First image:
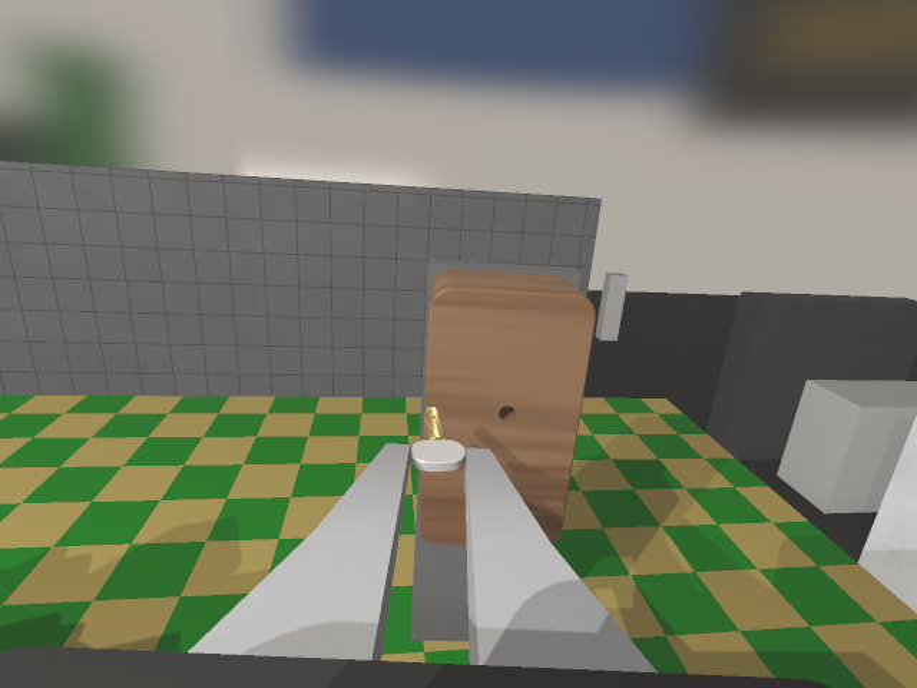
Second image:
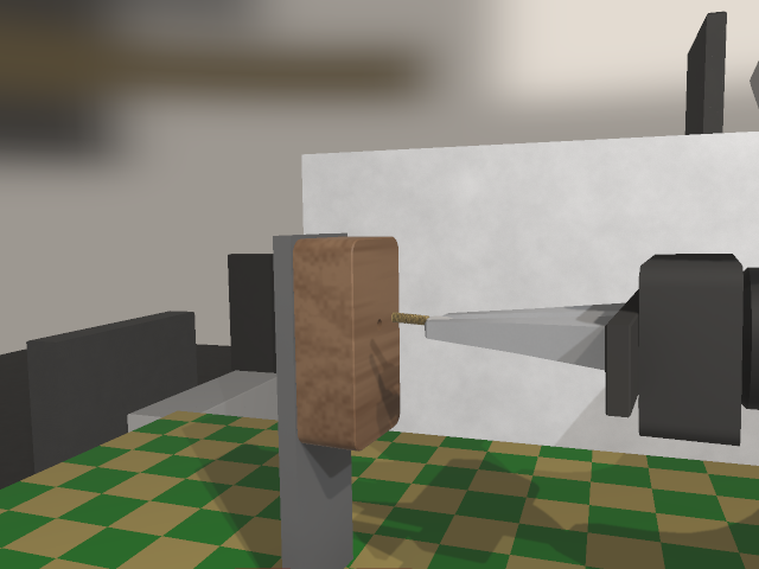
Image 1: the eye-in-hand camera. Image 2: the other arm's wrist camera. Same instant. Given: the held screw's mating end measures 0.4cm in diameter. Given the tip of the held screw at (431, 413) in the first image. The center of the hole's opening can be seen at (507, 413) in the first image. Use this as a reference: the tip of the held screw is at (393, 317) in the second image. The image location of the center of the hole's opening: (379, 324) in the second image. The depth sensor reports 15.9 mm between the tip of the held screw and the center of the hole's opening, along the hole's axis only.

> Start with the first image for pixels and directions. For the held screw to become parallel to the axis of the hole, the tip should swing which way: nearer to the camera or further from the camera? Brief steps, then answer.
If it were straight, the held screw would be seen about 27° from end-on
It's seen about 31° from end-on
Its back end leans 31 - 27 = 4° further from the camera, so its tip points nearer to the camera
=> Further
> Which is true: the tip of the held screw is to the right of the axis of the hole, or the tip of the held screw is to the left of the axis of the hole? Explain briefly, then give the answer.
Tip at (431, 413), hole at (507, 413)
Gap along the axis ≈ 15.9 mm
Pushed straight in, it lands at (432, 388)
Its miss has a component of 70.7 px to the left
Scale that way ≈ 3.42 px/mm
Offset = 70.7 / 3.42 = 20.7 mm
=> Left
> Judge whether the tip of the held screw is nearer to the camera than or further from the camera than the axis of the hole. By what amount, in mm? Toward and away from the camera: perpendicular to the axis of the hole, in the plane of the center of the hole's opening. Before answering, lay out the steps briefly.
The first image: tip at (431, 413), hole at (507, 413)
The second image: tip at (393, 317), hole at (379, 324)
Let g be the gap along the axis, d the offset away from the first image's camera, and s the offset to the right in the first image
s ≈ -20.7 mm
In the first image it looks -5.0 mm out along the axis: 0.47 g + 0.87 d + 0.13 s = -5.0
In the second image it looks 5.0 mm out along the axis: 0.91 g + 0.14 d + 0.38 s = 5.0
Solving: g = 15.9 mm, d = -11.2 mm
=> Nearer, 11.2 mm
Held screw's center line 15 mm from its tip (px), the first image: (436, 446)
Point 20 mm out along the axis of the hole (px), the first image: (516, 448)
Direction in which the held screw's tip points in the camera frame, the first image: [-0.12, -0.39, 0.91]
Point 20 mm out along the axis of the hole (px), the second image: (423, 327)
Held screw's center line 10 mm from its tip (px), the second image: (418, 319)
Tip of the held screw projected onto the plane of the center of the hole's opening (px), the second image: (355, 315)
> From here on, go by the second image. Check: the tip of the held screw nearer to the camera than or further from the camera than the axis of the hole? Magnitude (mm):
Nearer, 23.3 mm
